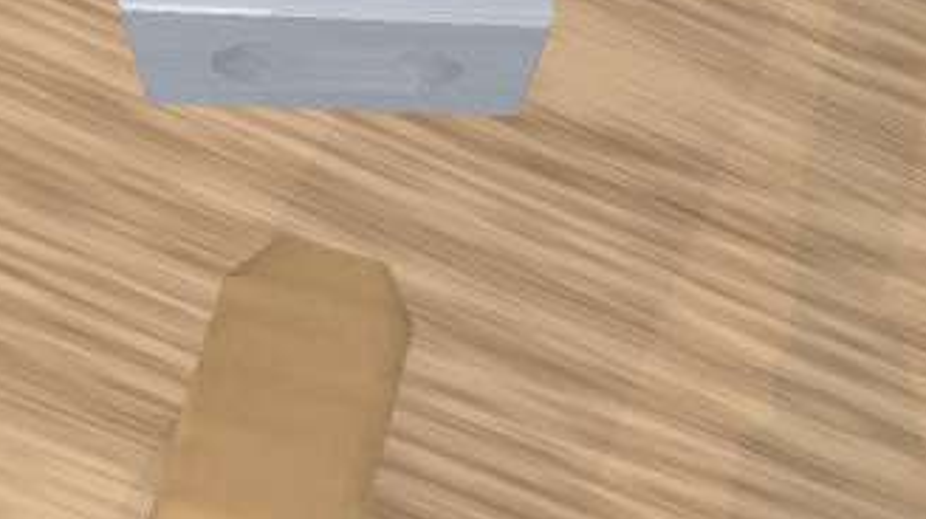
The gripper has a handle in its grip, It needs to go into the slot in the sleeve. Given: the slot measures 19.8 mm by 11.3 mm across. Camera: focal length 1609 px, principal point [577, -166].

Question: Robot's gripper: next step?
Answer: Swing the handle's tail end 12 degrees right, pivoting on its leading end. Roll it 7 degrees counterclockwise, as seen from its tail end. Move the handle 6.1 mm to the near side. Then slide it straight in.

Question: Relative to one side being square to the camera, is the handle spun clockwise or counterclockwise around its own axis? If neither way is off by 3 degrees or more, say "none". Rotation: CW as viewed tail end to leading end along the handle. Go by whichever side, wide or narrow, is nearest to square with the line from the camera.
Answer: clockwise
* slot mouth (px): [337, 67]
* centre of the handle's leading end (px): [333, 253]
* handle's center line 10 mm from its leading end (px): [297, 382]
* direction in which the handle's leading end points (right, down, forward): [0.21, -0.87, 0.45]
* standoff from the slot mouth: 13.2 mm
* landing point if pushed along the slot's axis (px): [342, 92]
